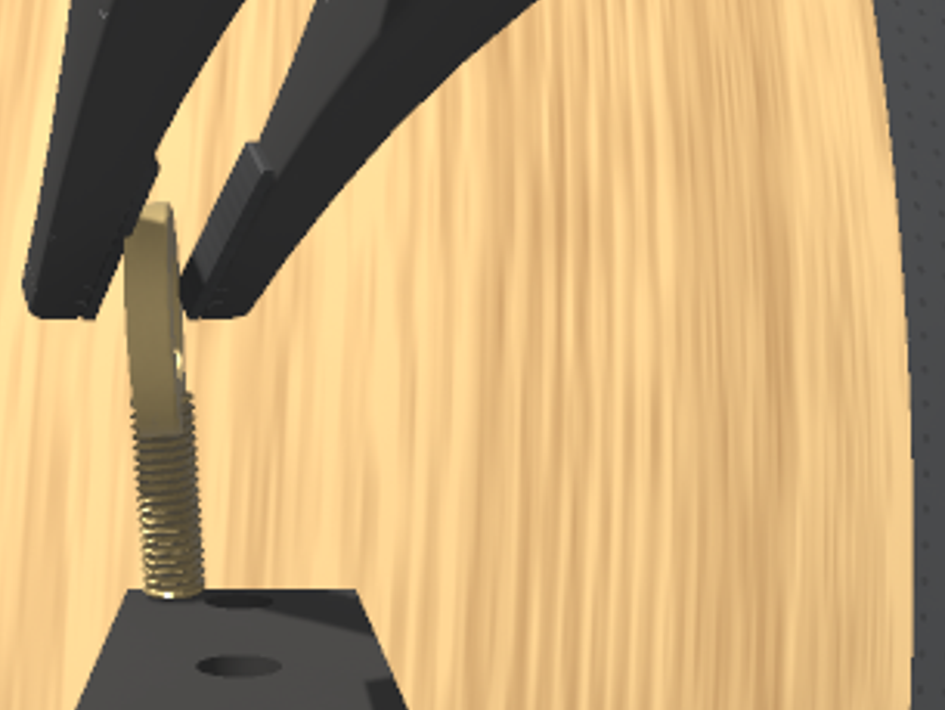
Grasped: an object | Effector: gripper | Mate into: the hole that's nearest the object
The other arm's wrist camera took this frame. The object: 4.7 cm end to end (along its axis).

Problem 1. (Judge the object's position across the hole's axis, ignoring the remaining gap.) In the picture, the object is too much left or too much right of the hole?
Too much left
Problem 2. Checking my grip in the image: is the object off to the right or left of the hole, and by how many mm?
Left, 8 mm
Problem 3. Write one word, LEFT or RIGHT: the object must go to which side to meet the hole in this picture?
RIGHT
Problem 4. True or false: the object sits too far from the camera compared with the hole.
True
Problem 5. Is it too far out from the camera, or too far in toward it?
Too far out from the camera, 3 mm.
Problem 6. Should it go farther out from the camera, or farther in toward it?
Farther in toward the camera, 3 mm.
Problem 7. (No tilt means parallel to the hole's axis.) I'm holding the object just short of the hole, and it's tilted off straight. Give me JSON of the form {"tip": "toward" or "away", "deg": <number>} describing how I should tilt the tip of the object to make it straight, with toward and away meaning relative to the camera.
{"tip": "toward", "deg": 7}
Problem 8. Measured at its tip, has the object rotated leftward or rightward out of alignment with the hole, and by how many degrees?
Rightward, 3°
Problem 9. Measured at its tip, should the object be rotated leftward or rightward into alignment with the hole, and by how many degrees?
Leftward, 3°
